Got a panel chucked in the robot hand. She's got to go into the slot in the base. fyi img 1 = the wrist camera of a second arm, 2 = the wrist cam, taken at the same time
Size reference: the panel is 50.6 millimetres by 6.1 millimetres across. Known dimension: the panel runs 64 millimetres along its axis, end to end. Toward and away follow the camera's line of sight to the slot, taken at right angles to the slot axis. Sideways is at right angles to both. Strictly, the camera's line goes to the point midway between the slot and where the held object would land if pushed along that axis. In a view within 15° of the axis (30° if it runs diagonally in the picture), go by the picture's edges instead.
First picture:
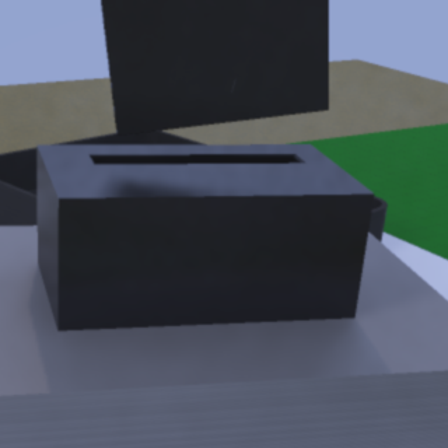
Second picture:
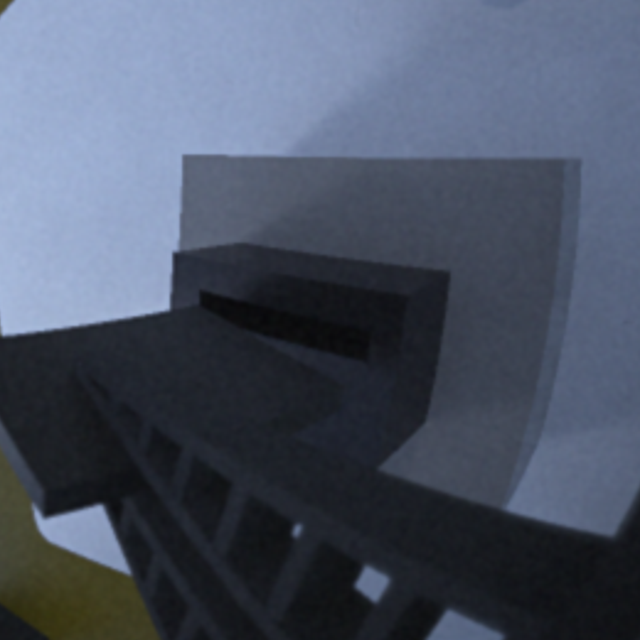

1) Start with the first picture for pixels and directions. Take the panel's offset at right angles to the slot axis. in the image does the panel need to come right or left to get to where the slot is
left
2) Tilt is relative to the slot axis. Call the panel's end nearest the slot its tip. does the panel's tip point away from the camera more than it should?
yes
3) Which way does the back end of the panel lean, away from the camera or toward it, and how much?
Toward the camera, 5 degrees.
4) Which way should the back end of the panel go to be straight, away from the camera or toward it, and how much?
Away from the camera, 5 degrees.
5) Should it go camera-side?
No.
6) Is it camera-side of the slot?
Yes.
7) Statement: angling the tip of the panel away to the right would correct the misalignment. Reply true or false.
false
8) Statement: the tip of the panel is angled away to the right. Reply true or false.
true
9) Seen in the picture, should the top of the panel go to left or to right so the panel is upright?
right
